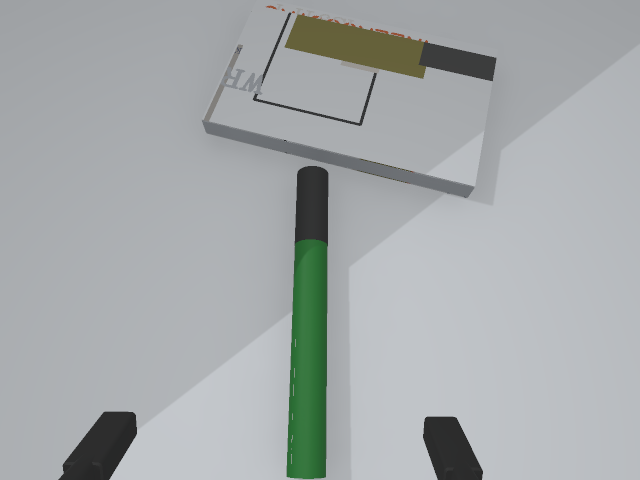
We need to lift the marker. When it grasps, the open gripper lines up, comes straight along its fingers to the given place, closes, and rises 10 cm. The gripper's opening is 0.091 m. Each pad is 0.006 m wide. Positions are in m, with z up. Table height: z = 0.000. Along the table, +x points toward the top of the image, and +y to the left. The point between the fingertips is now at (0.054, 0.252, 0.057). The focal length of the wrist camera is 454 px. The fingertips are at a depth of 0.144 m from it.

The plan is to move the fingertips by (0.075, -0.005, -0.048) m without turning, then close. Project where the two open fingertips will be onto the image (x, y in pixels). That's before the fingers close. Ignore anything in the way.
(206, 255) and (396, 259)

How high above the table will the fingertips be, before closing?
0.009 m

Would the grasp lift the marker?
Yes
